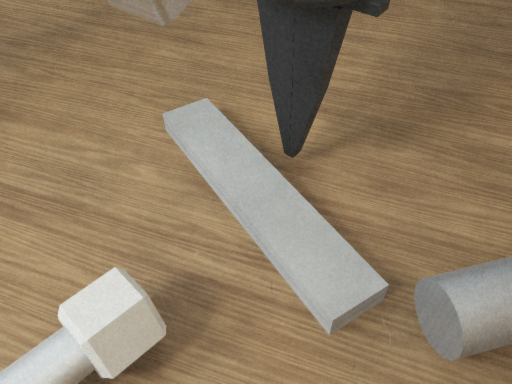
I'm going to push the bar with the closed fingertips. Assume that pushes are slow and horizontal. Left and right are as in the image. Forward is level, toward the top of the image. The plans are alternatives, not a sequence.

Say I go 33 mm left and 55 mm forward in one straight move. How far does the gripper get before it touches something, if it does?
All the way

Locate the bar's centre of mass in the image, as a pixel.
[255, 192]

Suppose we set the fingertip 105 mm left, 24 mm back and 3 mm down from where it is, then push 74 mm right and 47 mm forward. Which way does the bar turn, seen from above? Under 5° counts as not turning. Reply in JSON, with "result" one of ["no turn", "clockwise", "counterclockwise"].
{"result": "clockwise"}

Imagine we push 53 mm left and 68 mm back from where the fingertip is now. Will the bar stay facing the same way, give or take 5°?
No.

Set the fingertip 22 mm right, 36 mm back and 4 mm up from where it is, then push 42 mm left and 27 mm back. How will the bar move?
It slides, and turns clockwise by about 20° (seen from above).
